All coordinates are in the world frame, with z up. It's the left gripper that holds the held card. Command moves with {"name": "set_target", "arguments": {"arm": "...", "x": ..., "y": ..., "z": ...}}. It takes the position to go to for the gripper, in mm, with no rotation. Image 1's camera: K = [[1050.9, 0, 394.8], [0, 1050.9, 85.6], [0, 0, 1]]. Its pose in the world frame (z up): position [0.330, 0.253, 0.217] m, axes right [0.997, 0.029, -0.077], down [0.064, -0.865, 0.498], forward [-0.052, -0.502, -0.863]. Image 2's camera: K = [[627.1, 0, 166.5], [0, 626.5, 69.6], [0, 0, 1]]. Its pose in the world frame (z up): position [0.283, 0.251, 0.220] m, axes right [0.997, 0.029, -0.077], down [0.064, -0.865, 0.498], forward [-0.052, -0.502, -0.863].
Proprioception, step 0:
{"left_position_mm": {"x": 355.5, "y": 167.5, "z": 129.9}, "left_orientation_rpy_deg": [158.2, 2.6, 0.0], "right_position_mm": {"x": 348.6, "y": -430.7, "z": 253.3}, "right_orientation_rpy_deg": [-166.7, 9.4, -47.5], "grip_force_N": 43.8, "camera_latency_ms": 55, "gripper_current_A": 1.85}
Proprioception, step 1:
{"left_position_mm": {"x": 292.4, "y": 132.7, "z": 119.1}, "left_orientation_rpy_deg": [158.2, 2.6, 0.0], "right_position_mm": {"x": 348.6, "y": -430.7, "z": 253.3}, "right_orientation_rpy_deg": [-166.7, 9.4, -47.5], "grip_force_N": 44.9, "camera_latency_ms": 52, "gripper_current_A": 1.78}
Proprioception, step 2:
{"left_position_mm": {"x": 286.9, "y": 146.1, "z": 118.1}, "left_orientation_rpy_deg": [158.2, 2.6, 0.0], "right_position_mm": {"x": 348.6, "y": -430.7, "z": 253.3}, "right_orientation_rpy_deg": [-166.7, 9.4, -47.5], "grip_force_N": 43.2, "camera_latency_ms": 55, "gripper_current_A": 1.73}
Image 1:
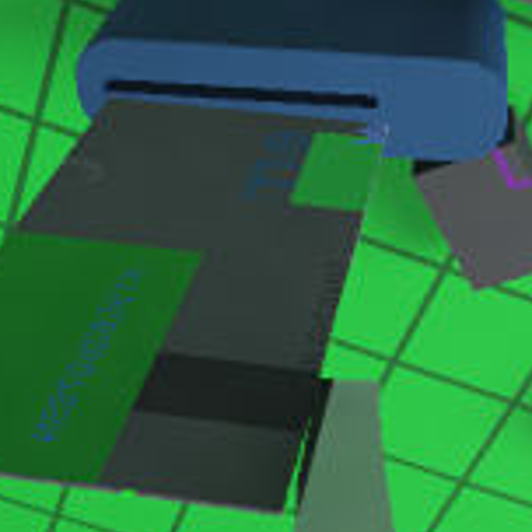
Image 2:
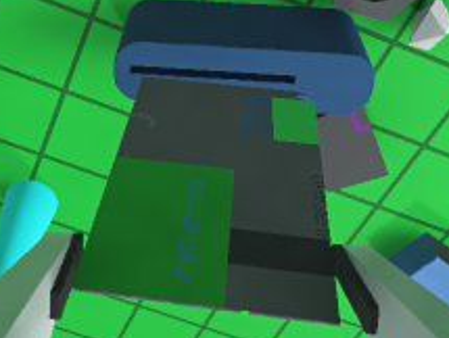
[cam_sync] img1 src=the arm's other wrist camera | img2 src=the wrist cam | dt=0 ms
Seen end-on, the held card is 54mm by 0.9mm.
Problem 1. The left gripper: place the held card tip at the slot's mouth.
{"name": "set_target", "arguments": {"arm": "left", "x": 282.2, "y": 142.1, "z": 105.0}}
